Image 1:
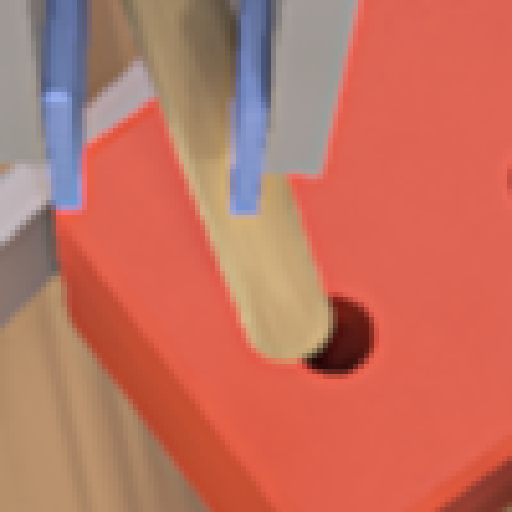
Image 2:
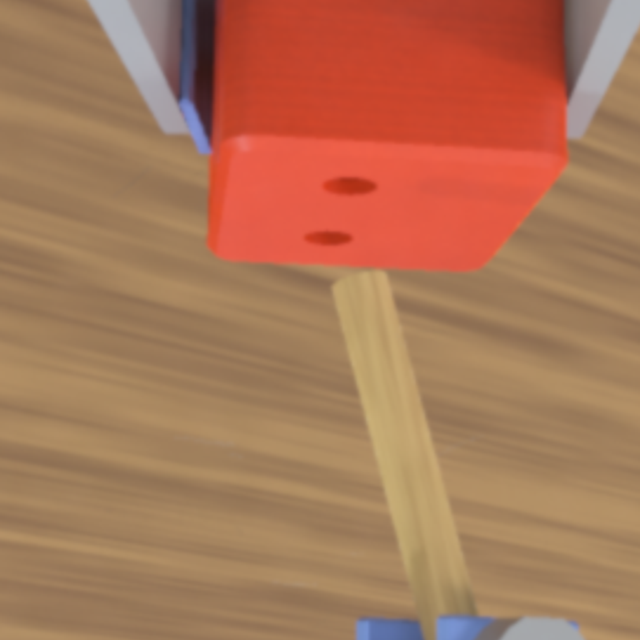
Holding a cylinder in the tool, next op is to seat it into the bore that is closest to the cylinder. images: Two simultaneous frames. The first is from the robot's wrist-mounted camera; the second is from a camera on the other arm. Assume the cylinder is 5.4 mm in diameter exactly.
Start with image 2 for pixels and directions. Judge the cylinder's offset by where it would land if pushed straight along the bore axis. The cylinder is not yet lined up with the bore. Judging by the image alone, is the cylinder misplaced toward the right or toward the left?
Toward the right
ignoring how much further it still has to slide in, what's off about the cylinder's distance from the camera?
it's too close
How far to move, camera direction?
3.9 mm away from the camera.
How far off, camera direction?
3.9 mm too close to the camera.
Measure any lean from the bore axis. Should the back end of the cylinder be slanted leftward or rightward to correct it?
It should be slanted leftward.
